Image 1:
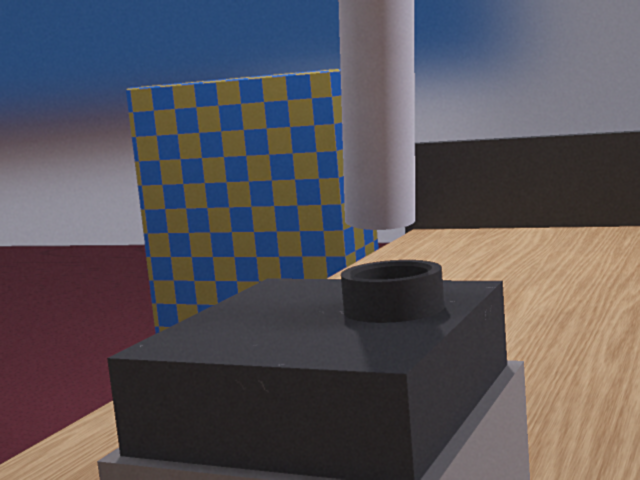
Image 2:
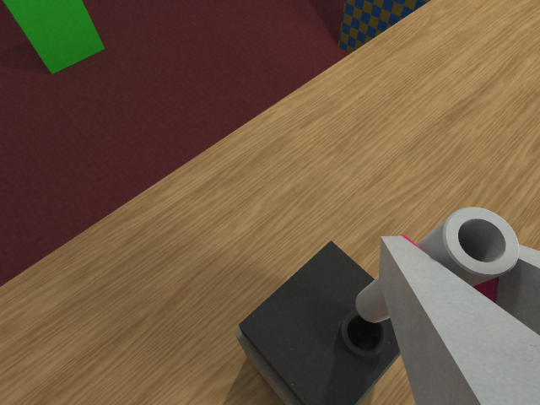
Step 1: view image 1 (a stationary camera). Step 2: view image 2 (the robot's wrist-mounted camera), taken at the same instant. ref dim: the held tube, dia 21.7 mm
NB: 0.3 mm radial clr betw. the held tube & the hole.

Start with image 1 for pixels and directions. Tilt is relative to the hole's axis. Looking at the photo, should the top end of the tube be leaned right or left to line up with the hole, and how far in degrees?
Left, 3°
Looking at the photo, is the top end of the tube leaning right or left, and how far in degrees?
Right, 3°
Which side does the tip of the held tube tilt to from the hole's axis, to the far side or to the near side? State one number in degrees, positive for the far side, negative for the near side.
7
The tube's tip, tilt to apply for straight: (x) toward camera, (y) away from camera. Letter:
x
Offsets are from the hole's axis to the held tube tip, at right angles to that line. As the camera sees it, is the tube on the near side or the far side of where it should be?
the far side
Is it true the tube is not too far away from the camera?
No
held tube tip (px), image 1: (379, 220)
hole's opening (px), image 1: (390, 270)
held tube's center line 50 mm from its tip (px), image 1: (377, 56)
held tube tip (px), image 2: (372, 304)
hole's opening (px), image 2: (364, 331)
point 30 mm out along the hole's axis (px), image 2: (375, 320)
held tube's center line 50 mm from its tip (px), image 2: (396, 290)
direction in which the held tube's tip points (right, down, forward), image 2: [0.03, 0.41, 0.91]
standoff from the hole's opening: 13.1 mm
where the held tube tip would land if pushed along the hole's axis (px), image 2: (368, 310)
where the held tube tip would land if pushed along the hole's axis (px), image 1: (383, 261)
